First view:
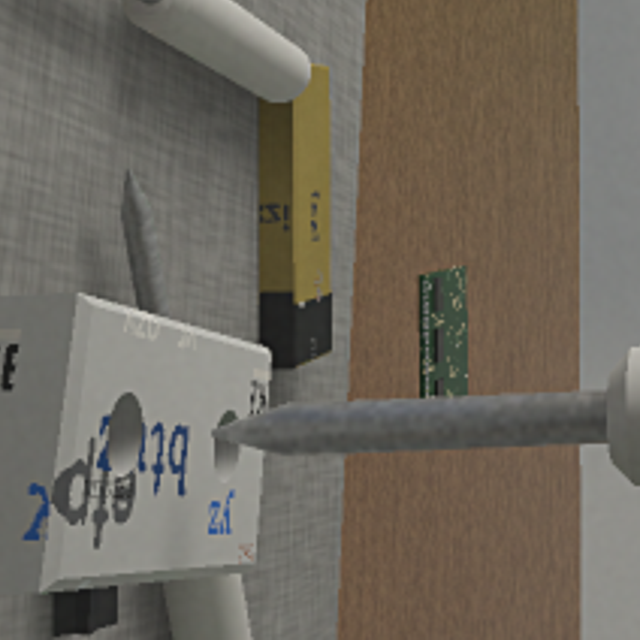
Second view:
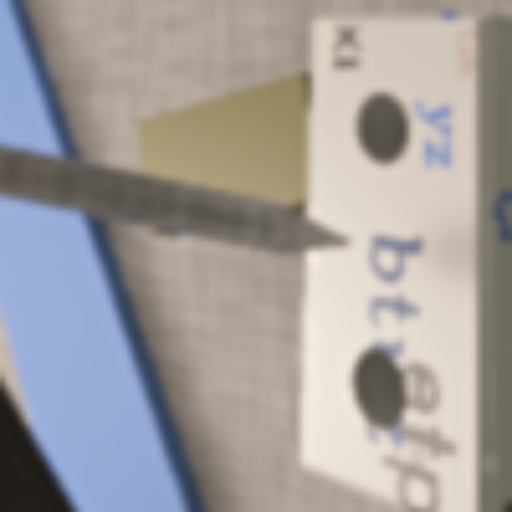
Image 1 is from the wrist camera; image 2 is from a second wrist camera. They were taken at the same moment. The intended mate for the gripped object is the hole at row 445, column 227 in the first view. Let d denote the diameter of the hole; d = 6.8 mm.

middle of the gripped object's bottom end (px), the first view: [212, 432]
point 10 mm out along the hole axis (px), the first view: [326, 441]
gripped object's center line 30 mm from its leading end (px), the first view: [533, 419]
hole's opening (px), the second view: [382, 128]
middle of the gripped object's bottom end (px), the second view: [348, 242]
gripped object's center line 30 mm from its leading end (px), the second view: [50, 180]
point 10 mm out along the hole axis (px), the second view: [286, 107]
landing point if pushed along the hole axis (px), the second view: [375, 248]
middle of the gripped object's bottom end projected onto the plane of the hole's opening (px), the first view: [183, 433]
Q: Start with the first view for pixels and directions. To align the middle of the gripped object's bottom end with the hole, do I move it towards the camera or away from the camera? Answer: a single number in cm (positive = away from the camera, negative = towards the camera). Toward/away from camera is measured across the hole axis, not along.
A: +1.09
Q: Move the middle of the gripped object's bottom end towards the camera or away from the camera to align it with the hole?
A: away
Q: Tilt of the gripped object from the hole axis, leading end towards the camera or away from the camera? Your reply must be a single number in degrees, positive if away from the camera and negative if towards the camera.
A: 0.0
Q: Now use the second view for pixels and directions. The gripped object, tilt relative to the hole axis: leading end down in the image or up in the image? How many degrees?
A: 0.0°
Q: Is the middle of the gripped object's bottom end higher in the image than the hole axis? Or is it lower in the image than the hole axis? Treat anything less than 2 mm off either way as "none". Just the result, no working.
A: lower
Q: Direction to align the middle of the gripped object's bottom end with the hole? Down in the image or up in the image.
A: up
